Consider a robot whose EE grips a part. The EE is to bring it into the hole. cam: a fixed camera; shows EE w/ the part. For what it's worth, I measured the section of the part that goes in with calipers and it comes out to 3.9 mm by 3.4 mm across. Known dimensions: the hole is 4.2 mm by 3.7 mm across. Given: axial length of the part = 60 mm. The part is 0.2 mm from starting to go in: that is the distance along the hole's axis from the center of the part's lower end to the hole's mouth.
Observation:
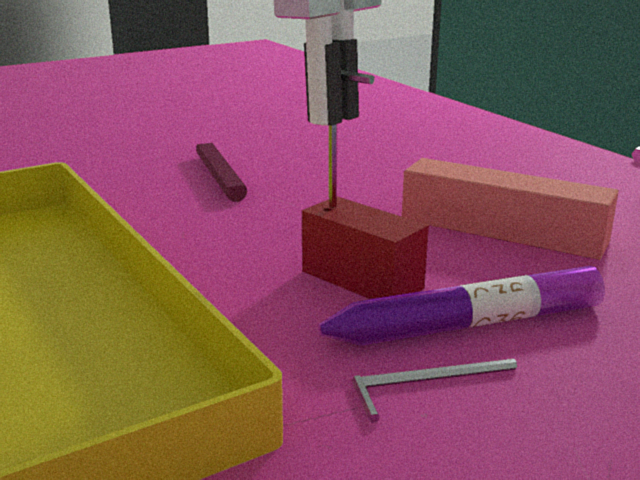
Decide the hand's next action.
Move the part 2 mm left and 3 mm toward the camera. Then slide it straight in.
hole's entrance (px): (327, 209)
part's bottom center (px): (332, 206)
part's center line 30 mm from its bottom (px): (332, 140)
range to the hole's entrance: 34.2 cm
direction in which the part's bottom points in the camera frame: [0.02, 0.92, 0.39]
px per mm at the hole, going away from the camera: 0.9
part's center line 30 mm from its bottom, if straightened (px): (333, 140)
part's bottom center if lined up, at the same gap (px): (327, 209)
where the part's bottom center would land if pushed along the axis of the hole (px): (332, 207)
